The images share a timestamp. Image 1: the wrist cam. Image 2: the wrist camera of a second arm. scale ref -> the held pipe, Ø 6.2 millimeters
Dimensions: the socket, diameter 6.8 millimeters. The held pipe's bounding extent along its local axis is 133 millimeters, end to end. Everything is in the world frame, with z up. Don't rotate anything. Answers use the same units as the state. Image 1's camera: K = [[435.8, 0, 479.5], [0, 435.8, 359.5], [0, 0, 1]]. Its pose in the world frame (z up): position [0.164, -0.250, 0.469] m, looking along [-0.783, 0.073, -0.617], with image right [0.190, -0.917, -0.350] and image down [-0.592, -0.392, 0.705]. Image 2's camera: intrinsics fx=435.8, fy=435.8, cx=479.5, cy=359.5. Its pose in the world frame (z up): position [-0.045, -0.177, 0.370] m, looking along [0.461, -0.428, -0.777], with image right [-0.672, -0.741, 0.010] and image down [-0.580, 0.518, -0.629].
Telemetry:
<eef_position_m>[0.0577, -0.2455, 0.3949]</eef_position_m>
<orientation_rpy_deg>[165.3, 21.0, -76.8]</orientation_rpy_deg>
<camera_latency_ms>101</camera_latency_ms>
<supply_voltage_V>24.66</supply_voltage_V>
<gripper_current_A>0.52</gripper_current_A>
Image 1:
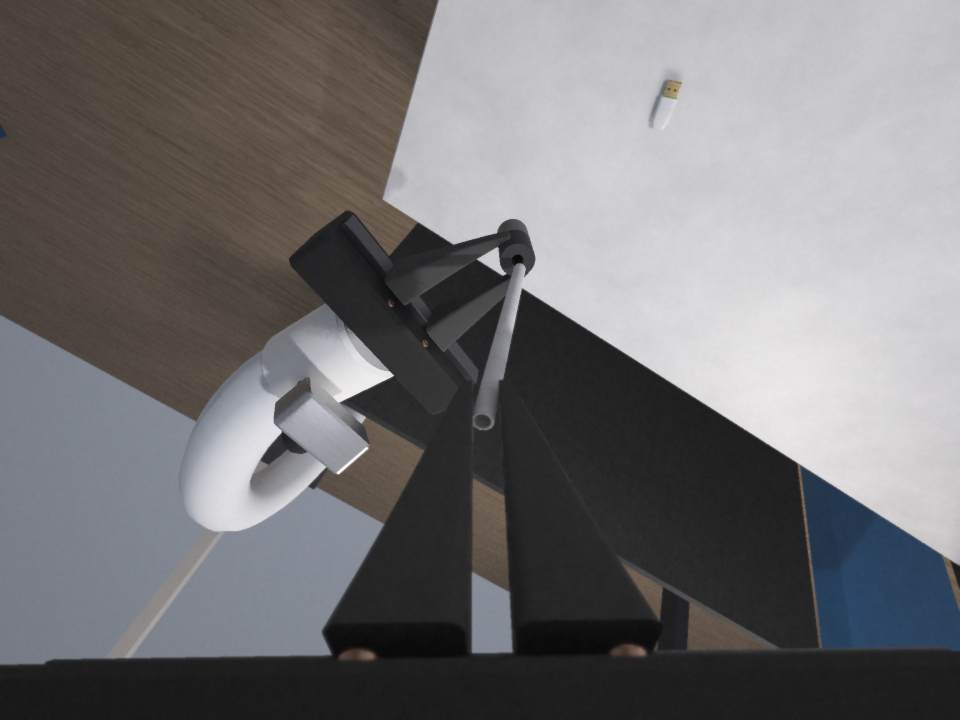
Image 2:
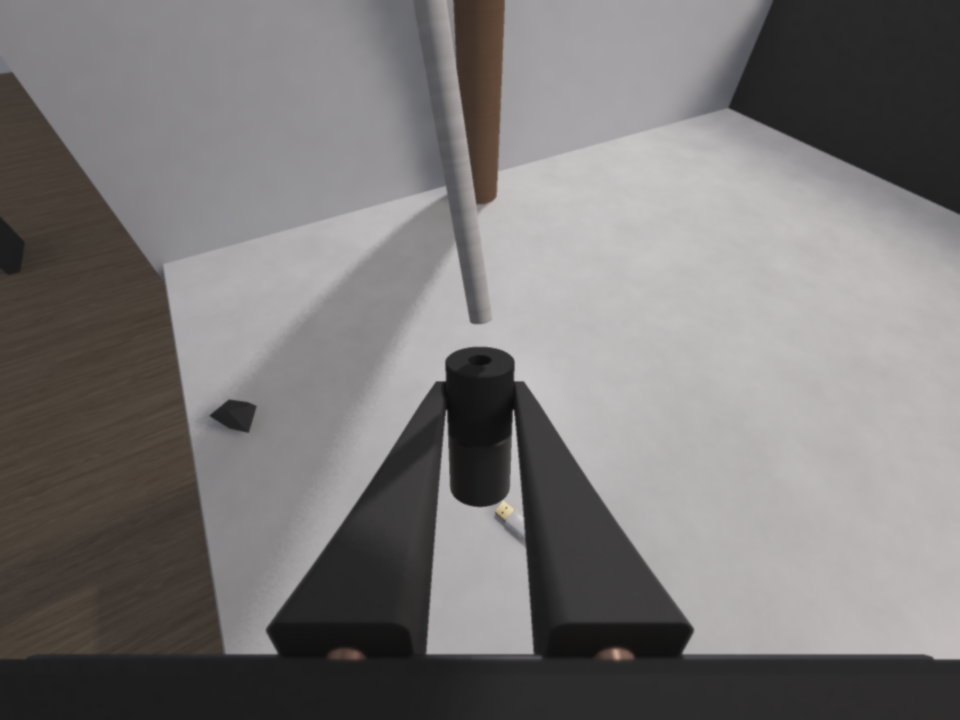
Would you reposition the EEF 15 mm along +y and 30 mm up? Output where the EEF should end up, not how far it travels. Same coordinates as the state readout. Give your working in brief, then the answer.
Now at [0.0577, -0.2455, 0.3949]
Move by [0.0000, 0.0150, 0.0300]
x: 0.0577 + 0.0000 = 0.0577
y: -0.2455 + 0.0150 = -0.2305
z: 0.3949 + 0.0300 = 0.4249
Answer: [0.0577, -0.2305, 0.4249]

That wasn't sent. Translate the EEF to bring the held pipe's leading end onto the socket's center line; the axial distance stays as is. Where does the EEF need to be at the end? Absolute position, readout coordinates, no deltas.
[0.0579, -0.2453, 0.3949]
